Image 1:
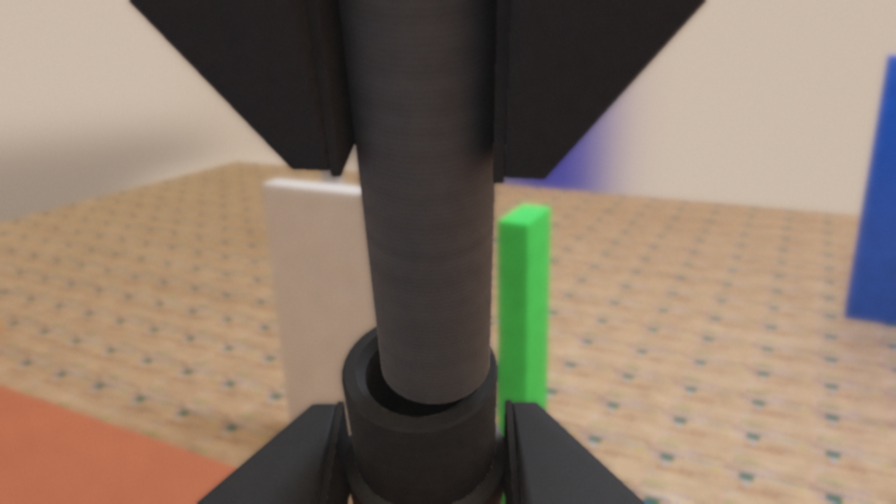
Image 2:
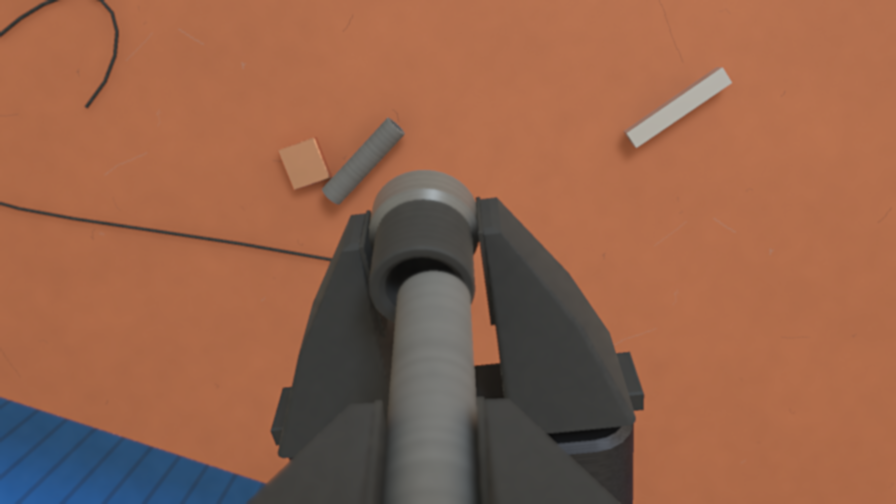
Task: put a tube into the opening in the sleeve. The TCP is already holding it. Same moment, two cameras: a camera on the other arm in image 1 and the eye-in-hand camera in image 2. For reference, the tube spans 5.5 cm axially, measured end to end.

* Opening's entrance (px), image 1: [419, 366]
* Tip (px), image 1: [435, 360]
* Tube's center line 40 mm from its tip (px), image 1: [421, 35]
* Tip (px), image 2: [433, 300]
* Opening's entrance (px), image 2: [422, 290]
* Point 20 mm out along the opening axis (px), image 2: [419, 371]
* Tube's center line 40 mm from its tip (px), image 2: [431, 496]
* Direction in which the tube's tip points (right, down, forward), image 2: [-0.01, -0.59, 0.81]
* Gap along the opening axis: 2 mm
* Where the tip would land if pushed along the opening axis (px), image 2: [434, 293]
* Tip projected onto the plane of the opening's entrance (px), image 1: [436, 371]
